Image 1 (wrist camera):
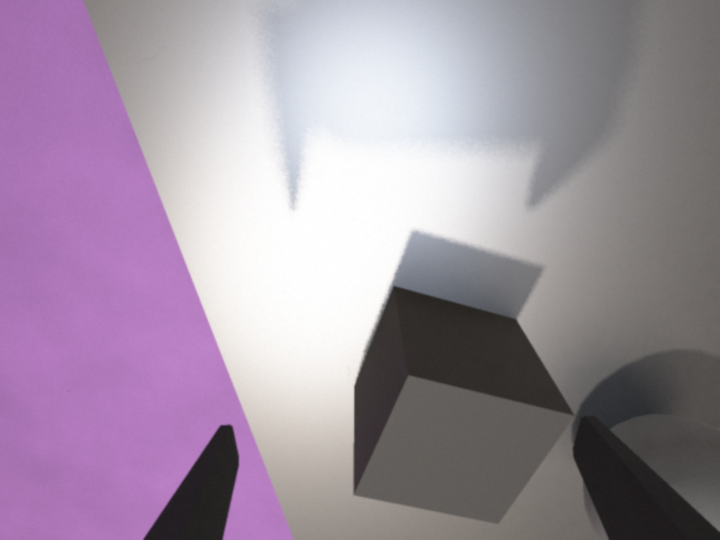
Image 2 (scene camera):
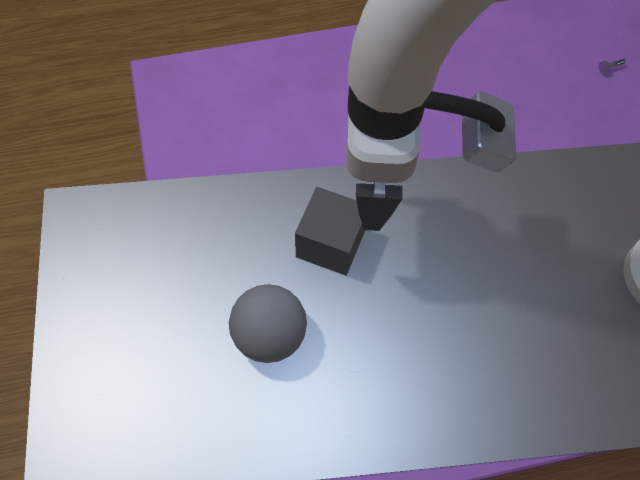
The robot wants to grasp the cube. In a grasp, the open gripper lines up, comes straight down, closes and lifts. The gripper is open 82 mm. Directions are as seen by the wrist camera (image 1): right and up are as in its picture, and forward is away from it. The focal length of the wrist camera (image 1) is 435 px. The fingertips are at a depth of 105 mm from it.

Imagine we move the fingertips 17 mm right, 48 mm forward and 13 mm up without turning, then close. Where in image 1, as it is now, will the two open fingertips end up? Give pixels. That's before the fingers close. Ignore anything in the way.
[322, 351] and [555, 345]

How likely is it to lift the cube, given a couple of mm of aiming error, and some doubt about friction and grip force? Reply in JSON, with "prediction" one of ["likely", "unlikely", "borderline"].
{"prediction": "likely"}

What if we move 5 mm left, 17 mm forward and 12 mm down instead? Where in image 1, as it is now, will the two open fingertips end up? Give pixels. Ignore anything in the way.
[235, 459] and [528, 451]

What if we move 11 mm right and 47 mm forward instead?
[304, 388] and [539, 382]
